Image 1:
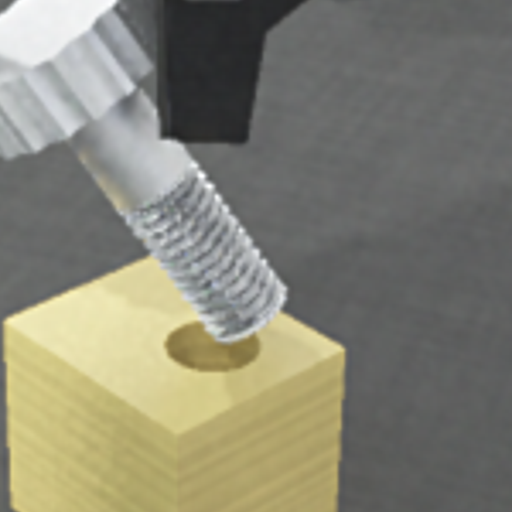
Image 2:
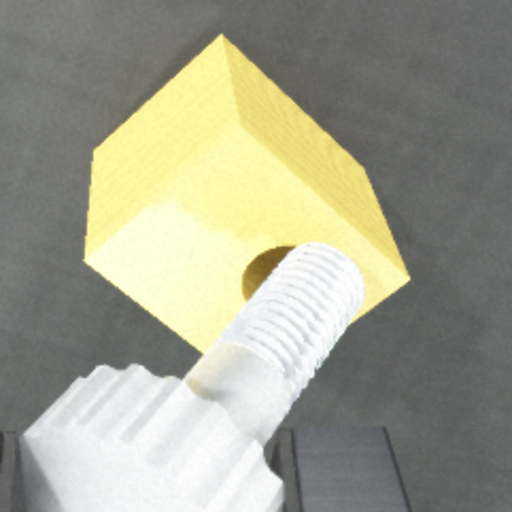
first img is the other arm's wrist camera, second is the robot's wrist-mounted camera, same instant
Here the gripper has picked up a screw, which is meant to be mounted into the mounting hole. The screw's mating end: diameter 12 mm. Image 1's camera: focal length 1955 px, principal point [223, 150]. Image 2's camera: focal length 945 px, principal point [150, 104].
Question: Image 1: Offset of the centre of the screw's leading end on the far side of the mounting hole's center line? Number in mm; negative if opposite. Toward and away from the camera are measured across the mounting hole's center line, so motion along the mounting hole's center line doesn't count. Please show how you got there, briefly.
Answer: Image 1: tip at [250, 314], mounting hole at [212, 345]
Image 2: tip at [325, 277], mounting hole at [286, 283]
Let g be the gap along the axis, d the offset away from image 1's camera, and s the offset to the right in image 1
s ≈ 4.9 mm
In image 1 it looks 4.3 mm out along the axis: 0.84 g + 0.54 d - 0.01 s = 4.3
In image 2 it looks 0.4 mm out along the axis: 0.62 g - 0.77 d + 0.17 s = 0.4
Solving: g = 3.2 mm, d = 3.1 mm
Final answer: 3.1
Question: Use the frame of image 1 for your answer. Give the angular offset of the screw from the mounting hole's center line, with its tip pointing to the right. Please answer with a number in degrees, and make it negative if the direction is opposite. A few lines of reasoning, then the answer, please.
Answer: Tip at [250, 314]
30 mm back along its center line: [125, 144]
If it were straight, that would be at [255, 112]
The difference has a component of 129.8 px to the left
At about 7.84 px/mm, that's 129.8 / 7.84 = 16.6 mm
Its back end leans asin(16.6 / 30) = 34° that way, so its tip points to the right
Final answer: 34
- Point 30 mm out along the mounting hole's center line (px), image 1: [216, 144]
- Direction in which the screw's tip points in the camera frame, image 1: [0.54, 0.75, 0.38]
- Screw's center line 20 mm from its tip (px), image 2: [259, 364]
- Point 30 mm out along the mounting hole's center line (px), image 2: [323, 446]
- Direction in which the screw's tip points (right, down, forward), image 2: [0.54, -0.39, 0.74]
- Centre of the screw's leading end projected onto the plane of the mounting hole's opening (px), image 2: [321, 264]
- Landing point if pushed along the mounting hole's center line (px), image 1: [249, 333]
